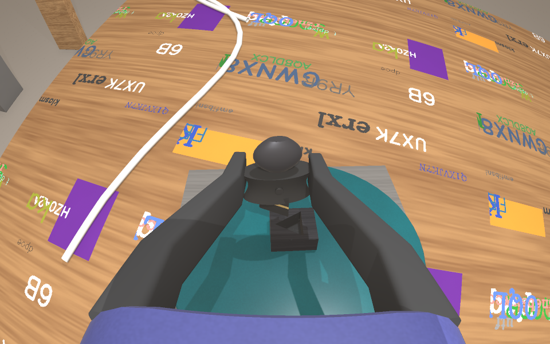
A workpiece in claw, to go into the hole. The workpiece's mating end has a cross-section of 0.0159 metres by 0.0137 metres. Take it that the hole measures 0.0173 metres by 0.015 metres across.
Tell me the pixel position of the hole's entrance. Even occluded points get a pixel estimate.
(293, 223)

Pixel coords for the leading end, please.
(277, 206)

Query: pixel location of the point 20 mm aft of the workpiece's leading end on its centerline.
(277, 177)

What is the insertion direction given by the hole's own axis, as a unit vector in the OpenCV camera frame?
[0.00, 0.75, 0.66]

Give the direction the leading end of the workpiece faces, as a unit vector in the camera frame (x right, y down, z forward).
[0.00, 0.75, 0.66]

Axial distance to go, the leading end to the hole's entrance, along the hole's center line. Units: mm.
14.9 mm

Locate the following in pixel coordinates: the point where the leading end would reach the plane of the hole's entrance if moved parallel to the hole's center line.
(276, 224)

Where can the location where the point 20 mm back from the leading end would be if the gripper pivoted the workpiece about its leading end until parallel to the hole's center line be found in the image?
(277, 177)

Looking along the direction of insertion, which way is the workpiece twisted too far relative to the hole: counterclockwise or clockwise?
counterclockwise

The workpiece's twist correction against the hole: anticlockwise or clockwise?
The twist correction is clockwise.

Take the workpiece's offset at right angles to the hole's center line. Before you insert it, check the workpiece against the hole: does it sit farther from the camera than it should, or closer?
Closer

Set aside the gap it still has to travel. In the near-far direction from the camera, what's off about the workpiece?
It's too near the camera.

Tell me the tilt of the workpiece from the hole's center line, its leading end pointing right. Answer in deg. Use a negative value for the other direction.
0
